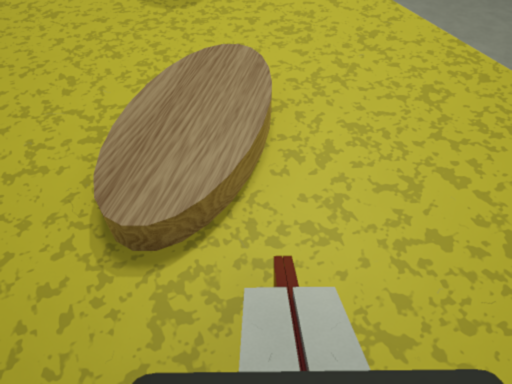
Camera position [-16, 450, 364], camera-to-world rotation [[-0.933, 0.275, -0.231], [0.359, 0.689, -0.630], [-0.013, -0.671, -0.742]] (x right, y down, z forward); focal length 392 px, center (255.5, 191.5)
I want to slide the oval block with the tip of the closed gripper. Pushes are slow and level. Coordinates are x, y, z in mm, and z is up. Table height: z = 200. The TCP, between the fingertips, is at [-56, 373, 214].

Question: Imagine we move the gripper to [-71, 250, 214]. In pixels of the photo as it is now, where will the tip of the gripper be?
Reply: [227, 109]

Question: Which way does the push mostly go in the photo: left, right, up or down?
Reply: up

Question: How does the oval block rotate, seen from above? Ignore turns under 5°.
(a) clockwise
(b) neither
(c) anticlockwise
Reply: c
